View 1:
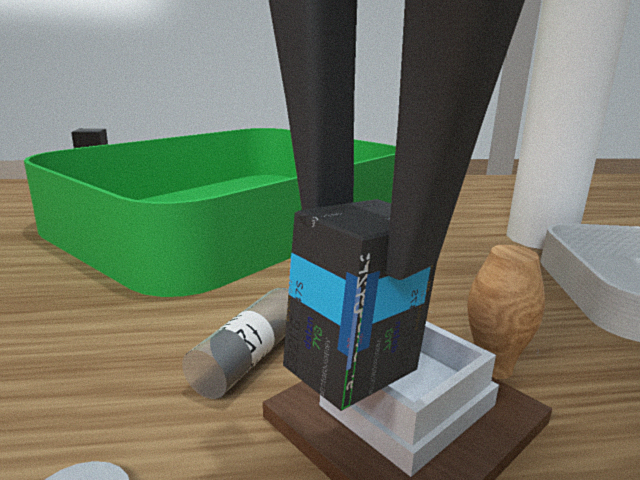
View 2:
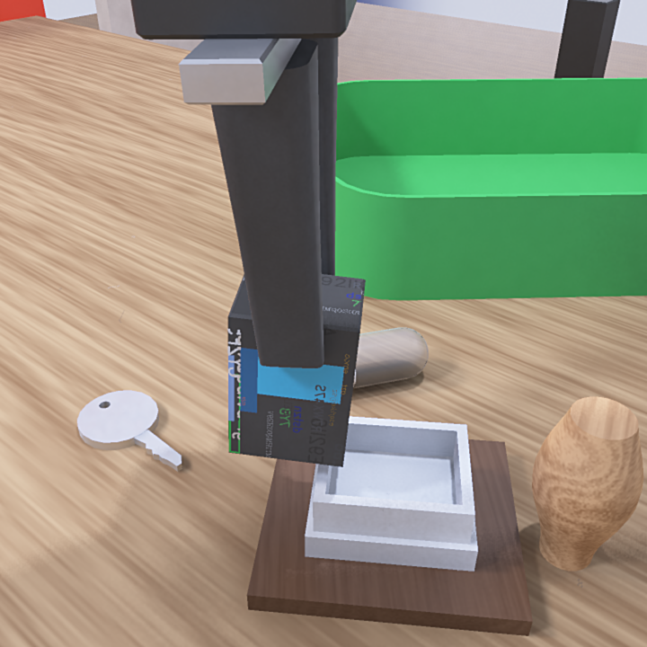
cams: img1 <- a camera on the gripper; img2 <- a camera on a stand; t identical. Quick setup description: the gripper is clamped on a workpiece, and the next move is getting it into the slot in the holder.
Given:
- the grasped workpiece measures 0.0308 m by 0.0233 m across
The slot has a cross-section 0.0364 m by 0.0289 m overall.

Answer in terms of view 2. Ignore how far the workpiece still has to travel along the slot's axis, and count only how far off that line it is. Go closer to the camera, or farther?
Closer.
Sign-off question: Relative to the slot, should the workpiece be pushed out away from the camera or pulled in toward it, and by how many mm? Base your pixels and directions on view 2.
In toward the camera, 2 mm
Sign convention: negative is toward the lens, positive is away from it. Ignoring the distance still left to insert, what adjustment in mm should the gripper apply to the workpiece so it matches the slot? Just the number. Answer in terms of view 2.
-2
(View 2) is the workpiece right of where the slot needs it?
no
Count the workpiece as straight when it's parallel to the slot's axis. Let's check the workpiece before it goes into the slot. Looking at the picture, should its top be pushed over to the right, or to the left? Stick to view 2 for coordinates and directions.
Left
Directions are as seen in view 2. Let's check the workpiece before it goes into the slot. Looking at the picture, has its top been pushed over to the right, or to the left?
Right
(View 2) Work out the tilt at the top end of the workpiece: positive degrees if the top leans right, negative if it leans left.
+4°
